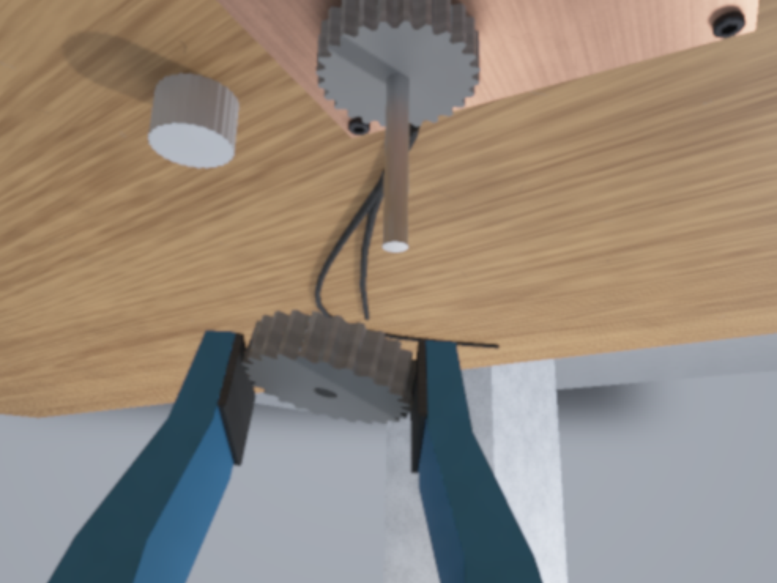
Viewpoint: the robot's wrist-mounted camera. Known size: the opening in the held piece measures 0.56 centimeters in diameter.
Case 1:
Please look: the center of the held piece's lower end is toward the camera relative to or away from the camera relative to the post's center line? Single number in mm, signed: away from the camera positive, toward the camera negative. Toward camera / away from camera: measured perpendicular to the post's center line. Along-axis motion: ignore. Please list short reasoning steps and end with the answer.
Leading end at [337, 351], post at [395, 247]
Gap along the axis ≈ 19.7 mm
Pushed straight on, it lands at [340, 267]
Its miss has a component of 21.9 px away from the camera
Scale that way ≈ 1.67 px/mm
Offset = 21.9 / 1.67 = 13.1 mm
So: 13.1
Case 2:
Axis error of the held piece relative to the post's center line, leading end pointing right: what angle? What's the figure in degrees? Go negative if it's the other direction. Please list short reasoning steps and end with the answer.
Leading end at [337, 351]
10 mm back along its center line: [324, 393]
If it were straight, that would be at [335, 396]
The difference has a component of 10.0 px left
At about 4.69 px/mm, that's 10.0 / 4.69 = 2.1 mm
Its rear end leans asin(2.1 / 10) = 12° that way, so its leading end points right
So: 12
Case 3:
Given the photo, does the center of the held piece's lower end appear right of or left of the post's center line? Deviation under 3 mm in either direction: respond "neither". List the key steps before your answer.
Leading end at [337, 351], post at [395, 247]
Gap along the axis ≈ 19.7 mm
Pushed straight on, it lands at [340, 267]
Its miss has a component of 53.8 px left
Scale that way ≈ 4.57 px/mm
Offset = 53.8 / 4.57 = 11.8 mm
So: left
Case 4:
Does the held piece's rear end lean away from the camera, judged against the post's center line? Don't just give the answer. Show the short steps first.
Leading end at [337, 351]
10 mm back along its center line: [324, 393]
If it were straight, that would be at [335, 396]
The difference has a component of 1.2 px toward the camera
At about 0.73 px/mm, that's 1.2 / 0.73 = 1.6 mm
Its rear end leans asin(1.6 / 10) = 9° that way, so its leading end points away from the camera
So: no
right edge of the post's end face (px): [408, 247]
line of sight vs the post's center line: 68°
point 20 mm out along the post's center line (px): [393, 340]
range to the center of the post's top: 12.9 cm
